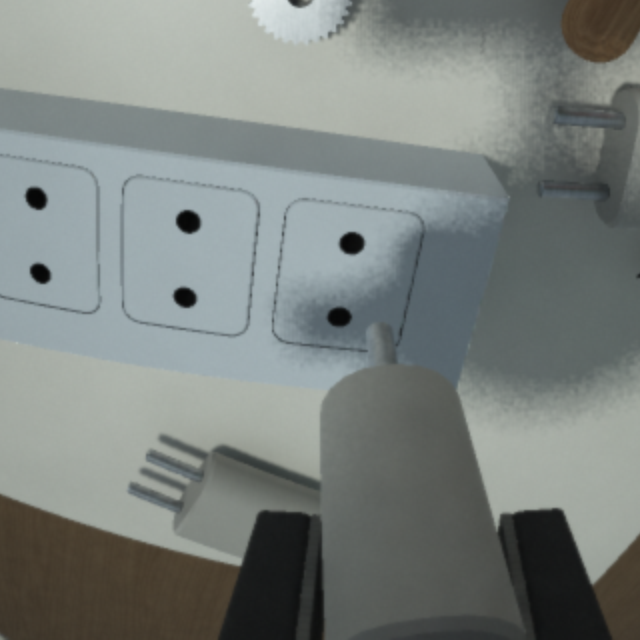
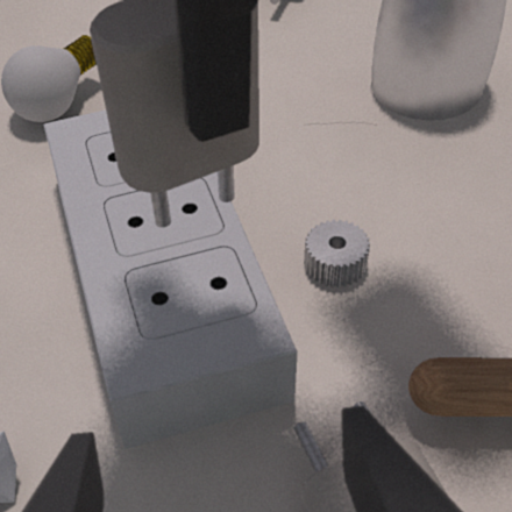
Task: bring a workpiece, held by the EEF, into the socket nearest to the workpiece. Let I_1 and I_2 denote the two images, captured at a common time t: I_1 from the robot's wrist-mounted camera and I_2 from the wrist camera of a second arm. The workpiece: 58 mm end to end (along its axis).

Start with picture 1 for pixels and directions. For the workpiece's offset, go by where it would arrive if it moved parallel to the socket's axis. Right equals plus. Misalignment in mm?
4.8 mm

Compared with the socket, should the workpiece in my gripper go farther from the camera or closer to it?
It should go farther from the camera.

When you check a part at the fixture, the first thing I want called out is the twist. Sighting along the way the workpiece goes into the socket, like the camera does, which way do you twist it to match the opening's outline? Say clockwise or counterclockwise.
clockwise

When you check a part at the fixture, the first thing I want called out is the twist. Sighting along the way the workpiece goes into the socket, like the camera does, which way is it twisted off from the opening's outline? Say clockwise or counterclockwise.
counterclockwise

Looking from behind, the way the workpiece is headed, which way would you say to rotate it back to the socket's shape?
Clockwise.
